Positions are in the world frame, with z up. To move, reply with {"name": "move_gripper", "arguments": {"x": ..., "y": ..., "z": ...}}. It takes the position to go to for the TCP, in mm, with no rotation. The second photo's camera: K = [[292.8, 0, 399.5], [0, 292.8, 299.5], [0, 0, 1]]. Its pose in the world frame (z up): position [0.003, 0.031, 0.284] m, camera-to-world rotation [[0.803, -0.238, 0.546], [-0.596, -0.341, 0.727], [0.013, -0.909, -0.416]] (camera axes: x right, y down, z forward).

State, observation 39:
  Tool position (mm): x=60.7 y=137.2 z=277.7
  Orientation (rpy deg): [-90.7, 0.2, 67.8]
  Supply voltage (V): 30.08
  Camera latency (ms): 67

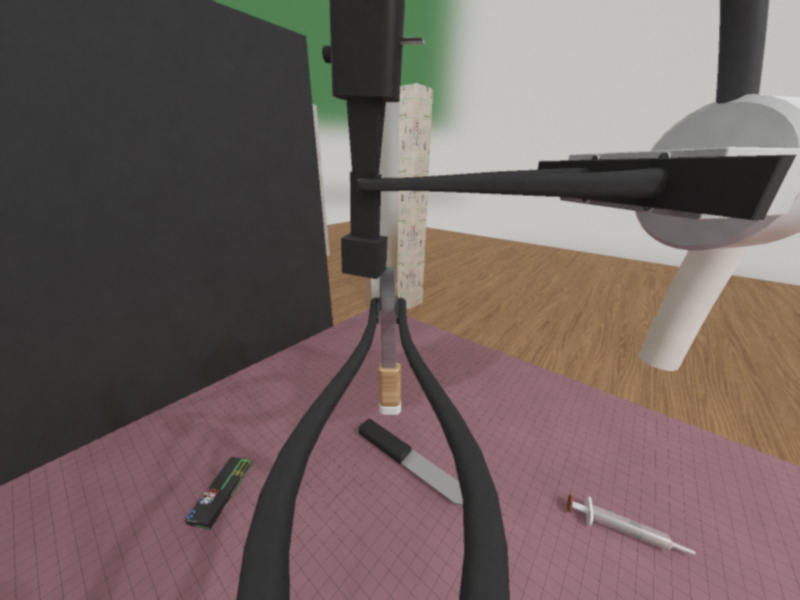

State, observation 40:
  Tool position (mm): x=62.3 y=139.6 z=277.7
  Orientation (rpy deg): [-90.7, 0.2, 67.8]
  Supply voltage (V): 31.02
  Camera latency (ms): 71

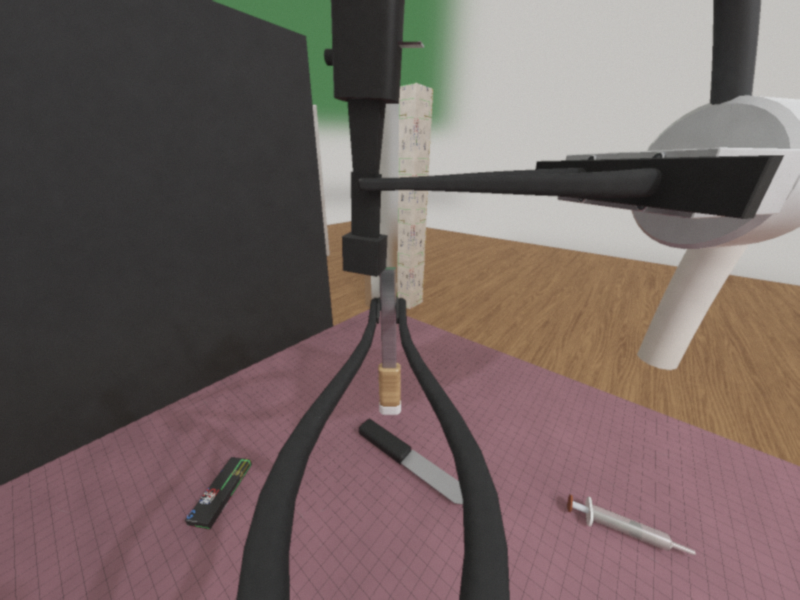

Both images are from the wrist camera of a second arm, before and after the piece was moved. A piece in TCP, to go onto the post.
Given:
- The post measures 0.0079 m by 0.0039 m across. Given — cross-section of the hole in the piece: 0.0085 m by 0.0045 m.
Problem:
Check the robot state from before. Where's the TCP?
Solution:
x=62.3 y=139.6 z=277.7

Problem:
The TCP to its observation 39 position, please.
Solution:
{"name": "move_gripper", "arguments": {"x": 60.7, "y": 137.2, "z": 277.7}}
